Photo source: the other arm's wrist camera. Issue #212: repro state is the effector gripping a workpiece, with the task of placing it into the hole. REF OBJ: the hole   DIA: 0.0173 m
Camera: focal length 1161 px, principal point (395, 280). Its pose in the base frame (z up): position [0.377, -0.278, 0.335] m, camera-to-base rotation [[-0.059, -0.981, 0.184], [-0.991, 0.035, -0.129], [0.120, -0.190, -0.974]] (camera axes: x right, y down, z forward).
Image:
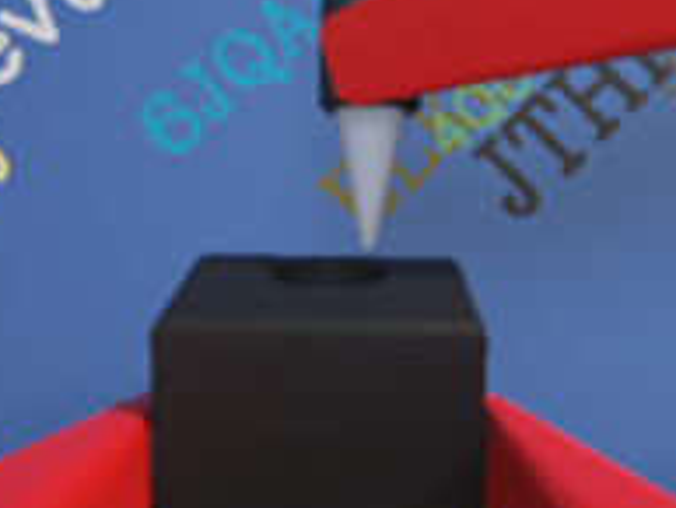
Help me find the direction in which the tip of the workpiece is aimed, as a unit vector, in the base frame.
[-0.99, 0.06, -0.16]
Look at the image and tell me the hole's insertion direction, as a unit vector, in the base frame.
[-0.91, 0.03, -0.41]
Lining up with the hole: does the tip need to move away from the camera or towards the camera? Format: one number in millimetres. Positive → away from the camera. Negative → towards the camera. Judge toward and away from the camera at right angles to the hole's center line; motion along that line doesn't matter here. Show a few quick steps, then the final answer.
Tip at (367, 246), hole at (327, 273)
Gap along the axis ≈ 2.8 mm
Pushed straight in, it lands at (367, 266)
Its miss has a component of 7.3 px away from the camera
Scale that way ≈ 1.53 px/mm
Offset = 7.3 / 1.53 = 4.8 mm
So: -4.8
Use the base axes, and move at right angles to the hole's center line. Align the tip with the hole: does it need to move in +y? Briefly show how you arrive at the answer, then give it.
Move right ≈ -5.6 mm, along [-0.07, -0.99, 0.08]
Move away from the camera ≈ -4.8 mm, along [0.40, -0.10, -0.91]
y: -5.6 × -0.99 + -4.8 × -0.1 = 6.0 mm
So: yes
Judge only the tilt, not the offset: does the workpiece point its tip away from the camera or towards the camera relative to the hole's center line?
towards
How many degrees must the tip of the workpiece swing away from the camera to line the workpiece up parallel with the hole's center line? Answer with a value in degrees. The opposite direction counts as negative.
15
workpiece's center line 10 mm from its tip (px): (368, 176)
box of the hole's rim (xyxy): [264, 260, 389, 287]
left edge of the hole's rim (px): (264, 272)
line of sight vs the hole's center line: 77°
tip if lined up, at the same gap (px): (327, 252)
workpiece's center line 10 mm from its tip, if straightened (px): (369, 176)
